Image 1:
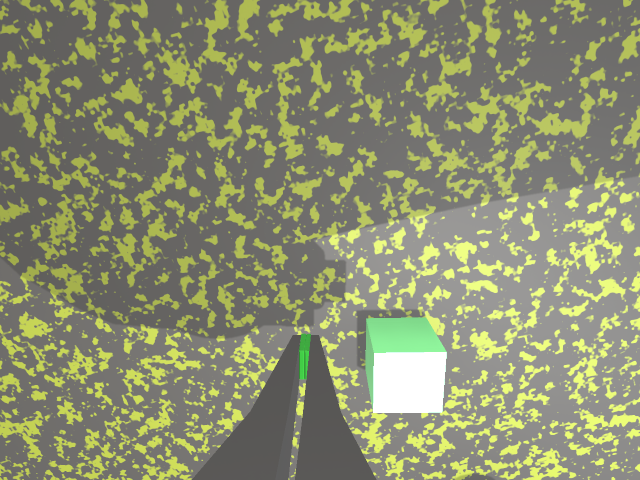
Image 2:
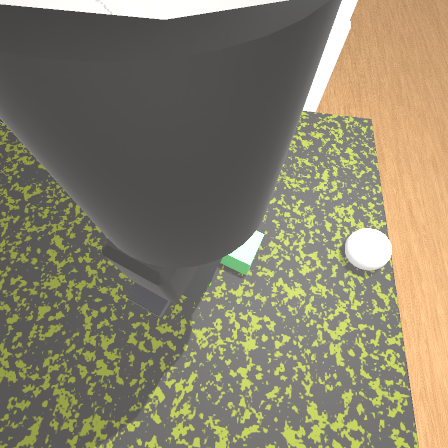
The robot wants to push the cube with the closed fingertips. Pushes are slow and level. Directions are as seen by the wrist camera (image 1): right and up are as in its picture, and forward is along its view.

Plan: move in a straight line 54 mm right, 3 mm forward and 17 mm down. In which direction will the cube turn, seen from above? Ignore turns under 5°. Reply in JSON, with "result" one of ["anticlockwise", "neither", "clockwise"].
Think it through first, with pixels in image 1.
The push goes from [306, 346] to [410, 377].
In image 1, it goes mostly right.
The center of mass is at [401, 362]. Projected to the push's height, it's at [405, 373].
The push's line passes through the center of mass.
Pushing right, through the center of mass, slides it with almost no turn.
Answer: {"result": "neither"}
